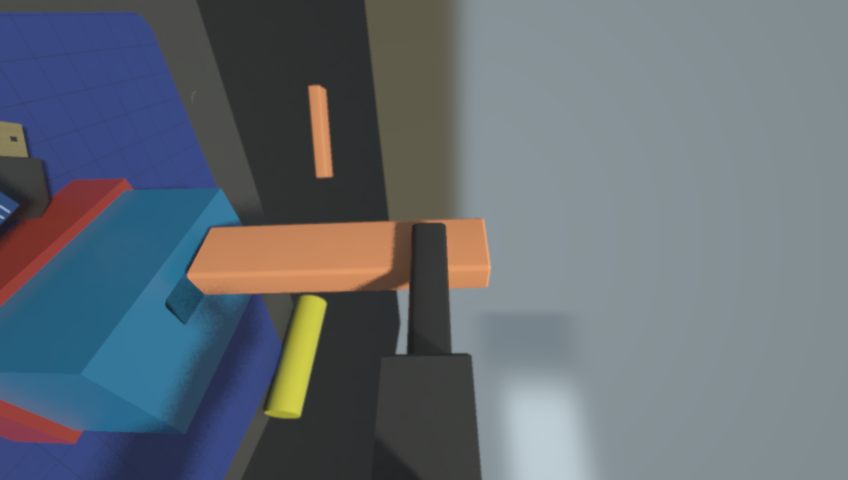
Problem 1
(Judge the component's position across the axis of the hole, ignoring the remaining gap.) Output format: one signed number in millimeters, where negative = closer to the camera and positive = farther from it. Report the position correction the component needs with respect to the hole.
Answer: -1.7

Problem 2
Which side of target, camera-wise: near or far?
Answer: Far.

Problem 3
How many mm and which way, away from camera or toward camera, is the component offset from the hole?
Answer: 1.7 mm away from the camera.

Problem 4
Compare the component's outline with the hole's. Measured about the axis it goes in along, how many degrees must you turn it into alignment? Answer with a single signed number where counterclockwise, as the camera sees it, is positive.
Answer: -6 degrees

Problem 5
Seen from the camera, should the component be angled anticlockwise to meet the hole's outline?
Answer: No

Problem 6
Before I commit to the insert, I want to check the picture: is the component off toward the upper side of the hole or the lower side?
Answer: It's off toward the upper side in the picture.

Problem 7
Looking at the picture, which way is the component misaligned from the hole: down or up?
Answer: Up

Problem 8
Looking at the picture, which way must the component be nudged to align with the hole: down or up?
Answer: Down
